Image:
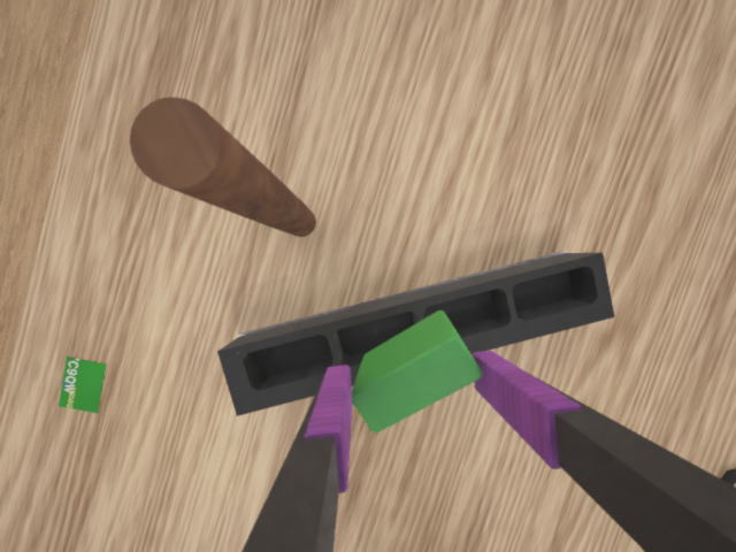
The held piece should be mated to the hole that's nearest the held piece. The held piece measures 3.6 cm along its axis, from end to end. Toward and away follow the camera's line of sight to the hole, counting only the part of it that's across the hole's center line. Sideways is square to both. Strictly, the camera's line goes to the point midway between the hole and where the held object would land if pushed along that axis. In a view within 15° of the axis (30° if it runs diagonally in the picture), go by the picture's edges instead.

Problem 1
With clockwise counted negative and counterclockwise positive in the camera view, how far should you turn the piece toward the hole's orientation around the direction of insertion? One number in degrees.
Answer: -19°
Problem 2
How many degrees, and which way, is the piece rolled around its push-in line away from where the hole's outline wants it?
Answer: 19° counterclockwise.
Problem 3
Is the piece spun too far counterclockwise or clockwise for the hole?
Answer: Counterclockwise
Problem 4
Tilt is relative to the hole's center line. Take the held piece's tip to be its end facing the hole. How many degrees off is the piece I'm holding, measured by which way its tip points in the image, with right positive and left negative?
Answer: 10°
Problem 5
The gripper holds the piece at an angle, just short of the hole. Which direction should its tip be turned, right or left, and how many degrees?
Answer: Left, 10 degrees
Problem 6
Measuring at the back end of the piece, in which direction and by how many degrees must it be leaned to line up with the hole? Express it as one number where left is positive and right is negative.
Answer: -10°
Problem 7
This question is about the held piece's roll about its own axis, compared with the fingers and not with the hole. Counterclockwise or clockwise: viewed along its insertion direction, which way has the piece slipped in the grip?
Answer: It has slipped counterclockwise in the grip.
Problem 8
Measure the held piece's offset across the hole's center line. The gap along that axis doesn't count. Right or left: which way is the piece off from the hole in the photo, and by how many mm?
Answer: Right, 13.0 mm
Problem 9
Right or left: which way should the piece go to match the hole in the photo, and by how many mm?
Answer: Left, 13.0 mm
